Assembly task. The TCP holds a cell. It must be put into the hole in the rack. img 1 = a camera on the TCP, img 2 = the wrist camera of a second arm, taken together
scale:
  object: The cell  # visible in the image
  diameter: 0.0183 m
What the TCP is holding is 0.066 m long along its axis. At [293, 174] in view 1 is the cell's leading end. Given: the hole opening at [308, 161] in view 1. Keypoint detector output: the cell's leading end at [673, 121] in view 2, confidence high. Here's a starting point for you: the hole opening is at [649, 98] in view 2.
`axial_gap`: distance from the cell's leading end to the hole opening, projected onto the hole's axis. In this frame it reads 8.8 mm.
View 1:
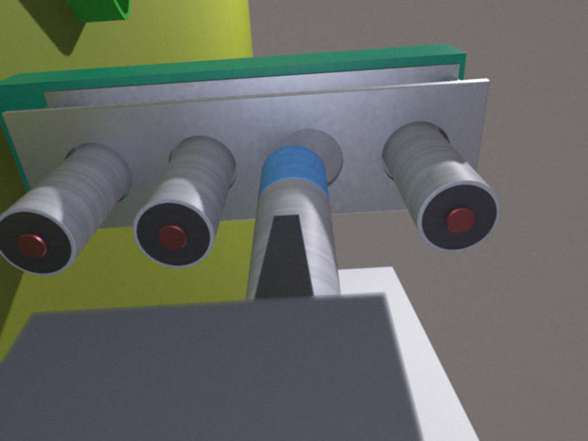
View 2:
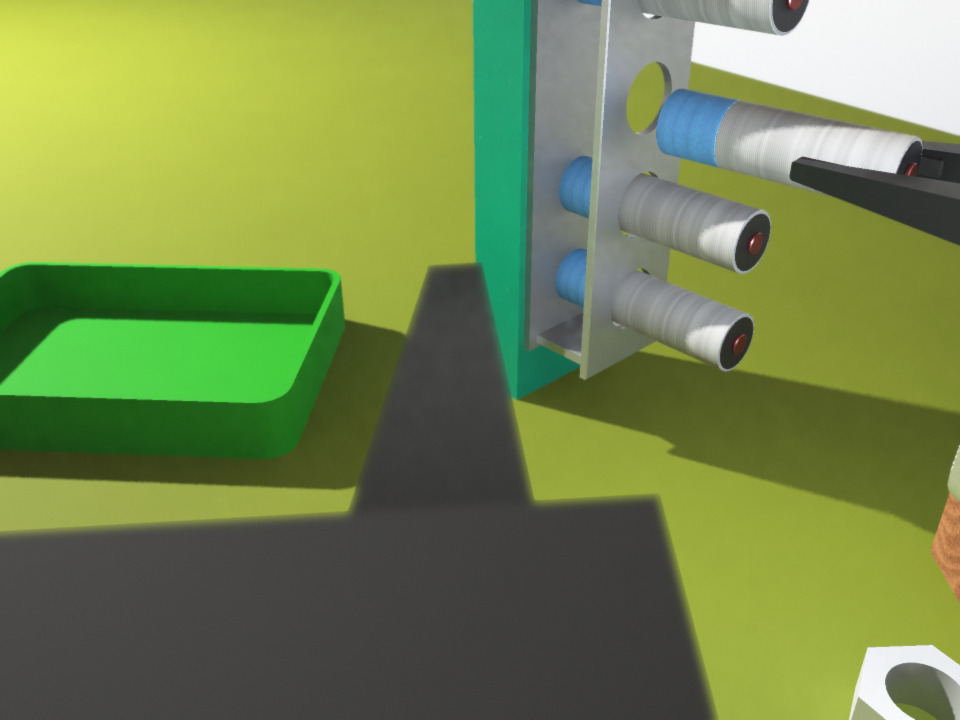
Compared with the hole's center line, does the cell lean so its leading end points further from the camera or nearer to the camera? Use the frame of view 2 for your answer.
Nearer
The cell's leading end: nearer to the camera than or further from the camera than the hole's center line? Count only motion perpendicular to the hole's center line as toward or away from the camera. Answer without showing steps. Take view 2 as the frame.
Further
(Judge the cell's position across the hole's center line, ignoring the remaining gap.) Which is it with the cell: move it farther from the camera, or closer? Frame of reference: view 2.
Move it closer to the camera, 2 mm.
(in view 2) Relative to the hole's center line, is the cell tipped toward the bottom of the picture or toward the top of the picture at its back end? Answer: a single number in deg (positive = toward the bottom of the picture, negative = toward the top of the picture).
-1
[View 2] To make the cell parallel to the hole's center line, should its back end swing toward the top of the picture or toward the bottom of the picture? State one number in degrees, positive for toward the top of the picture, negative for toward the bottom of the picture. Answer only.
-1
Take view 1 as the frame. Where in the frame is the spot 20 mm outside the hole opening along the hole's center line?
[311, 190]
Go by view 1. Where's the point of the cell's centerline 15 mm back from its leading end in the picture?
[293, 202]
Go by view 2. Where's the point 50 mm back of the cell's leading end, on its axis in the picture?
[846, 161]
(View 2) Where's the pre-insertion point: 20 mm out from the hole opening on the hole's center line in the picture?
[708, 112]
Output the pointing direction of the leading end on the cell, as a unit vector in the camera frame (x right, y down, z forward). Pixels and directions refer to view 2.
[-0.74, -0.35, 0.58]
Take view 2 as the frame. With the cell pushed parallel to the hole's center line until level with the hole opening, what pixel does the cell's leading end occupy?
[648, 115]
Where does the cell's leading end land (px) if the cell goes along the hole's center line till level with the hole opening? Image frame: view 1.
[293, 162]
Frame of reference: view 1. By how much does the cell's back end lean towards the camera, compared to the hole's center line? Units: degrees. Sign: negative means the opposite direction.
-5
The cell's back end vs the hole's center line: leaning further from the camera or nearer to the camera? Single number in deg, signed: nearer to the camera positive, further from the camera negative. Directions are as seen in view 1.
-5
